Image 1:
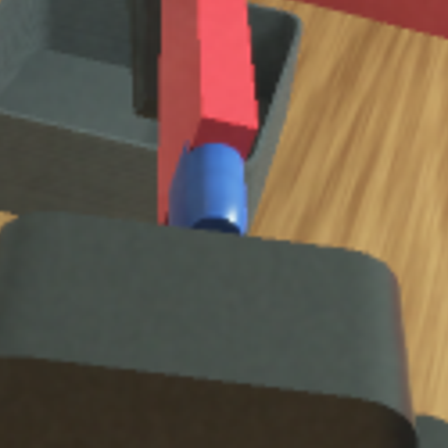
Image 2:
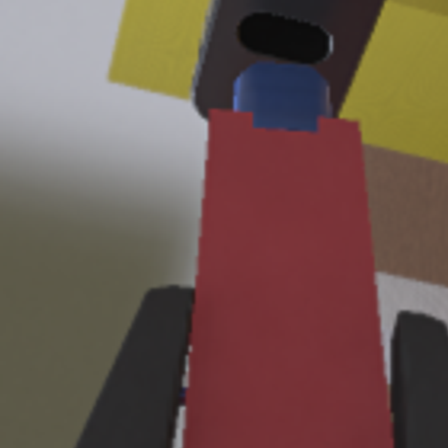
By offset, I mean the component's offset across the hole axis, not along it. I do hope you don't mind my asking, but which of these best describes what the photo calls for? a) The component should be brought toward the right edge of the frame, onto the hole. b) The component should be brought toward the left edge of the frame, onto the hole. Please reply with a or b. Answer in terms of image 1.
b
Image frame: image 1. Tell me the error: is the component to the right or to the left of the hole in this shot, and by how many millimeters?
To the right, 1.1 millimeters
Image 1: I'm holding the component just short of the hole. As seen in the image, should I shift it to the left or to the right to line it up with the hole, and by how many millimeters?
To the left, 1.1 mm
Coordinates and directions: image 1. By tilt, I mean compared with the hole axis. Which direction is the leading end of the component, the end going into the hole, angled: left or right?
right
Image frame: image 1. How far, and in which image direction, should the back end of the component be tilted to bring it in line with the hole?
4° to the right
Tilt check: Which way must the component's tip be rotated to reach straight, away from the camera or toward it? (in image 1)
The tip must be rotated 3° away from the camera.
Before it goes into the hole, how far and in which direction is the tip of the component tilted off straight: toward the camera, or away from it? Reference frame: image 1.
3° toward the camera
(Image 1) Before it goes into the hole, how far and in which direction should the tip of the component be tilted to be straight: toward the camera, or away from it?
3° away from the camera
